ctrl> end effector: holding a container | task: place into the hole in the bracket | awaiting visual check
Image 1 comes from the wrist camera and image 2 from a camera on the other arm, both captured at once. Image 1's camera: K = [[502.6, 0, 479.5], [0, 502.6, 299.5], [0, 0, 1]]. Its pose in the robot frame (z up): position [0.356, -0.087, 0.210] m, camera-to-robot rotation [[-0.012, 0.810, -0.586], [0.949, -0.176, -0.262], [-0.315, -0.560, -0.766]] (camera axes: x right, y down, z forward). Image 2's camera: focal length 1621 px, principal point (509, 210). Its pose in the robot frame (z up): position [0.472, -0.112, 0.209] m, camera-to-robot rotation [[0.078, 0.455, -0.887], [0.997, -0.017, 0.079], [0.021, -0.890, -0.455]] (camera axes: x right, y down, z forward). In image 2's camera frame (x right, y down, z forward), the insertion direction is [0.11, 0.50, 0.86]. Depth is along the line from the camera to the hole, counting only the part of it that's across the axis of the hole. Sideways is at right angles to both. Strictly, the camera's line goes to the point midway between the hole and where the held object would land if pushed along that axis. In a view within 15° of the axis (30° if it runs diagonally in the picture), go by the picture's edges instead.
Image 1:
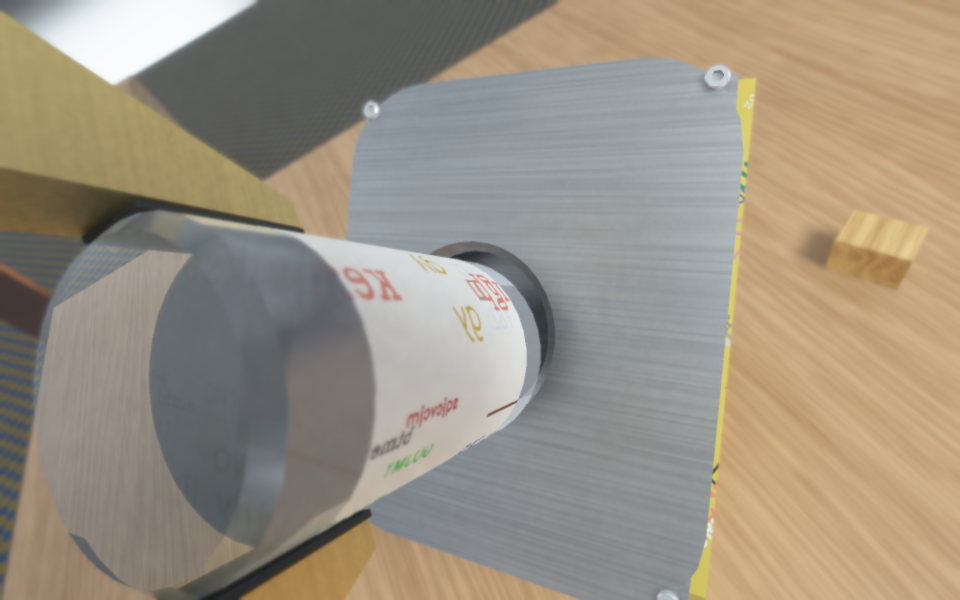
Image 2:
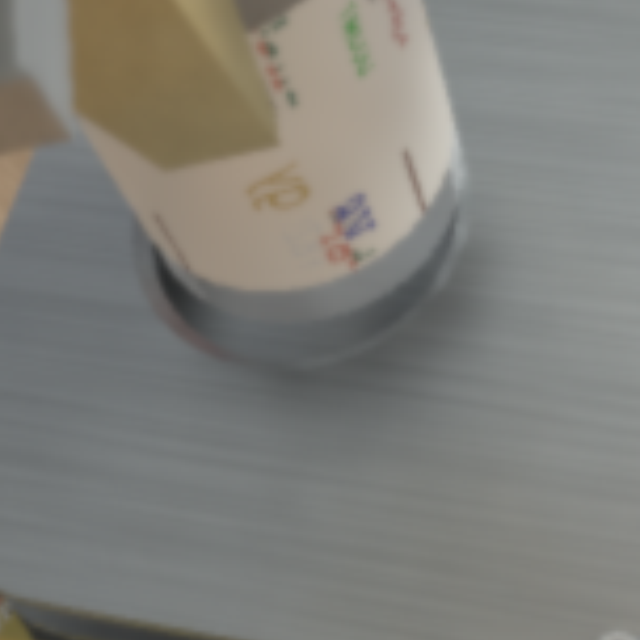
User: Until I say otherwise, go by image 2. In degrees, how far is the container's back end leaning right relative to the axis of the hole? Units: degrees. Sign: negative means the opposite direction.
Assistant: 0
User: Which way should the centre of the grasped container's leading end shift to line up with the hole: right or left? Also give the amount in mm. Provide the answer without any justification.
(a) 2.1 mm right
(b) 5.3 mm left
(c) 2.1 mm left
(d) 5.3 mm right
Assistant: c
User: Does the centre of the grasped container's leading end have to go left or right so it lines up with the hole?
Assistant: Left
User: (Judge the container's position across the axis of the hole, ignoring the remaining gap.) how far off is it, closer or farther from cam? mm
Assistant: closer, 4.3 mm
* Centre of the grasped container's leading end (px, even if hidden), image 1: (460, 348)
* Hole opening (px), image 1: (466, 333)
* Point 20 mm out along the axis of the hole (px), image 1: (418, 338)
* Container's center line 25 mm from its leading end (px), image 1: (388, 361)
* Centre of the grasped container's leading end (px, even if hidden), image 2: (309, 189)
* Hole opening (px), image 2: (300, 211)
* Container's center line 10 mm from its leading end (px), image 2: (289, 142)
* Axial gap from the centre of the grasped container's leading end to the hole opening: 10.3 mm
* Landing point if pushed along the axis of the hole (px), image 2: (328, 232)
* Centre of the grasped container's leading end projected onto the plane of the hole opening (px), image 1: (482, 345)
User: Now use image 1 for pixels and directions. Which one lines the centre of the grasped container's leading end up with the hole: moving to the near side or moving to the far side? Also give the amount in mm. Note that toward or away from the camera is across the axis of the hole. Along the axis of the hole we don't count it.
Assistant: 3.5 mm to the far side
